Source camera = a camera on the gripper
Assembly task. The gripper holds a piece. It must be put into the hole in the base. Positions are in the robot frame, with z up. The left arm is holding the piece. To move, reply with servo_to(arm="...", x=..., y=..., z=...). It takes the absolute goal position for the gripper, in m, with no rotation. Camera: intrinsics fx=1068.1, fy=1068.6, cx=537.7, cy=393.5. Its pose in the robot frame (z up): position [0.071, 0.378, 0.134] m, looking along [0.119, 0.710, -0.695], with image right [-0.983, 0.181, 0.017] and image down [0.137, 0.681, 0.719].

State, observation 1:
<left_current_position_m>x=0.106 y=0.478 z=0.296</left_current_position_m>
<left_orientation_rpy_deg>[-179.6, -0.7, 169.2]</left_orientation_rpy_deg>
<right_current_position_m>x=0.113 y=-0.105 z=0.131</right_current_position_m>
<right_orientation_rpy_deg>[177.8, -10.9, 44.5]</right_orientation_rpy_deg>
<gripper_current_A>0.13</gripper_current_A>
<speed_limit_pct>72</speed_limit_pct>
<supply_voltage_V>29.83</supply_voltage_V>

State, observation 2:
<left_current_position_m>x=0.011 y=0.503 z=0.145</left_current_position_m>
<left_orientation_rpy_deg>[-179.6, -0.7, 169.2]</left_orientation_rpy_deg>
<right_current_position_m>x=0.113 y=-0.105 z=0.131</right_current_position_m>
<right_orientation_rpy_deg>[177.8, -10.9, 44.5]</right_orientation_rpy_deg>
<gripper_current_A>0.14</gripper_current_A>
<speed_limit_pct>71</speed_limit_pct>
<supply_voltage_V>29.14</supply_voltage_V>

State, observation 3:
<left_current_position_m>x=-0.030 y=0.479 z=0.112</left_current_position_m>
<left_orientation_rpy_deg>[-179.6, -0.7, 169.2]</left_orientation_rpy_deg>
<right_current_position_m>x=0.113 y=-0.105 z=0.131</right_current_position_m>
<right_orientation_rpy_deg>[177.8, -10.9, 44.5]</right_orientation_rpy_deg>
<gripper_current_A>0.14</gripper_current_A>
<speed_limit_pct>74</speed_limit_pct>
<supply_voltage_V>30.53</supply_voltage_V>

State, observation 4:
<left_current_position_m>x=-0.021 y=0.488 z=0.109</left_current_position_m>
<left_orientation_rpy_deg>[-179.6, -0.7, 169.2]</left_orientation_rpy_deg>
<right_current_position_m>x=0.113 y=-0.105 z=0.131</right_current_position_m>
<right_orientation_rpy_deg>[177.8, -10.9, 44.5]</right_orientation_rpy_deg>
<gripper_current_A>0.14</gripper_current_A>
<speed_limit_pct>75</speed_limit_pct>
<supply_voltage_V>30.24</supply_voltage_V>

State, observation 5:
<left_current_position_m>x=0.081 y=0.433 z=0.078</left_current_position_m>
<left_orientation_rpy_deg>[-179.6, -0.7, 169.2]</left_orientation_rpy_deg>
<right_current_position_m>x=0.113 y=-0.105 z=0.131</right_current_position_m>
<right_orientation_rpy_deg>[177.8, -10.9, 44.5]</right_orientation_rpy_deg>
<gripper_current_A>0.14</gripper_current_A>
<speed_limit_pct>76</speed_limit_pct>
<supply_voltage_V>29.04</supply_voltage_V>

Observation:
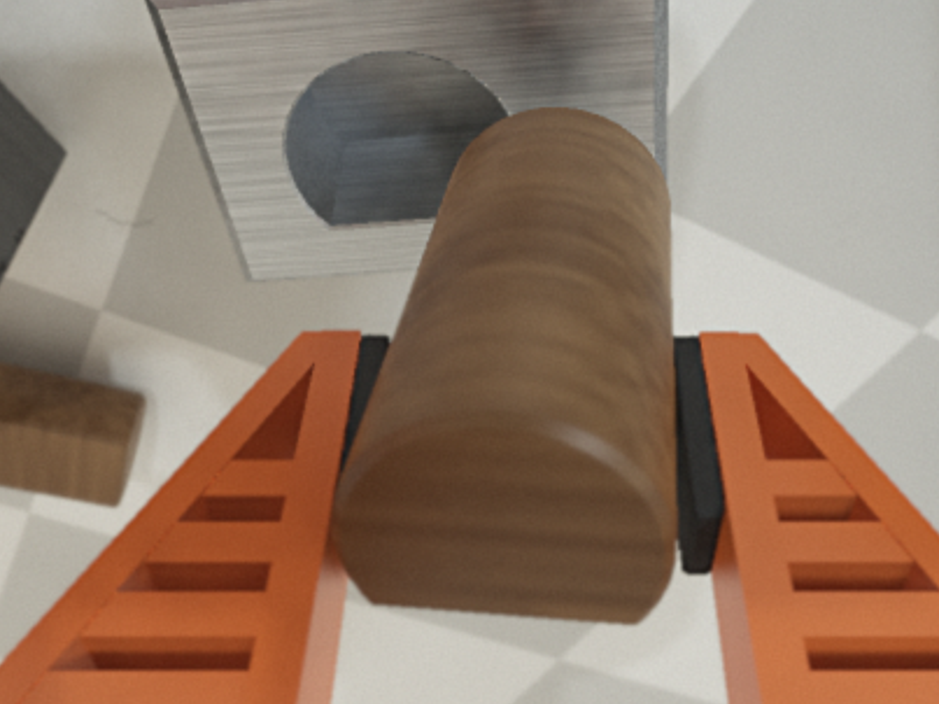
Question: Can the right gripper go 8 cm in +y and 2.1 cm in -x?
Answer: servo_to(arm="right", x=0.092, y=-0.025, z=0.131)
